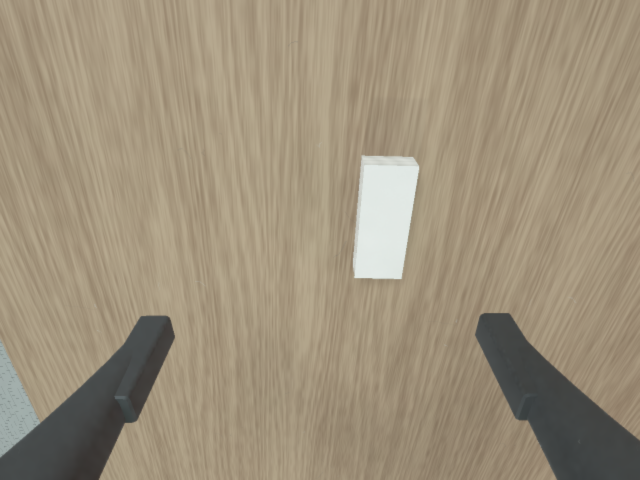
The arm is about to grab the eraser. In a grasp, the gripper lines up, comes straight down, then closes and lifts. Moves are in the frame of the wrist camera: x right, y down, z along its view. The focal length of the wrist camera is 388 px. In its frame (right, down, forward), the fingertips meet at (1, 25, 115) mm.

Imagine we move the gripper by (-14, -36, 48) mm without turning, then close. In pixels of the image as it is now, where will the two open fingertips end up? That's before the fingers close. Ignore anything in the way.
(183, 216) and (397, 214)

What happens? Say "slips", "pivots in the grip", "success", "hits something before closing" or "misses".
hits something before closing

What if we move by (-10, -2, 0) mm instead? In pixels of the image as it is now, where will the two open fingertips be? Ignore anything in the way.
(141, 321) and (444, 318)

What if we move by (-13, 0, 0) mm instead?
(128, 326) and (431, 324)

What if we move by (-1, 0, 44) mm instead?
(211, 302) and (431, 301)

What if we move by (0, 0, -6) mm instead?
(165, 331) and (485, 329)

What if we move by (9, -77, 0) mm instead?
(202, 66) and (505, 62)

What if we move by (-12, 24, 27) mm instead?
(167, 375) and (412, 374)

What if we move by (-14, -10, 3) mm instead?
(130, 291) and (427, 288)

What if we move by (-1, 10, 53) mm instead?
(217, 323) and (425, 321)
